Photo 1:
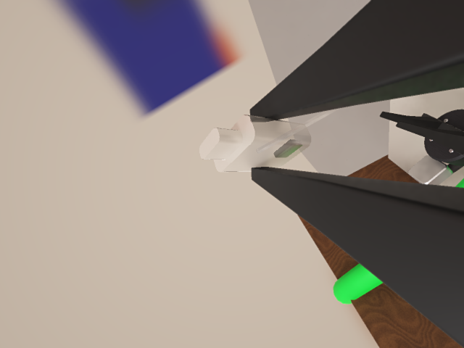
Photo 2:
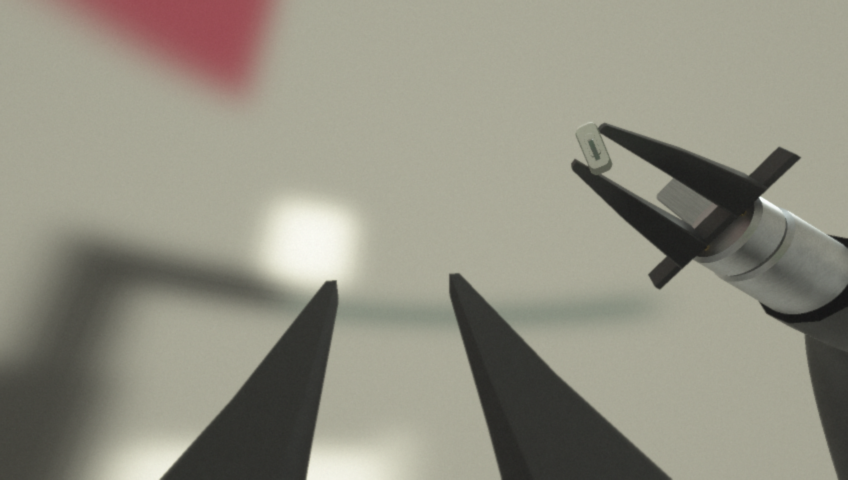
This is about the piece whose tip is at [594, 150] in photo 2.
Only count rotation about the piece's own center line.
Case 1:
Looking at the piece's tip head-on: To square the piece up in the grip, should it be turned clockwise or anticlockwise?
anticlockwise
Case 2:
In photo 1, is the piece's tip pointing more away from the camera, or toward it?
away
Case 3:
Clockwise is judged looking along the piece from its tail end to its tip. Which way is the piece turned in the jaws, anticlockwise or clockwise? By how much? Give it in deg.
31.6° anticlockwise
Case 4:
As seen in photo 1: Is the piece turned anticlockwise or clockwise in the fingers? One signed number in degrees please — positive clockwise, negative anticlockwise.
-31.6
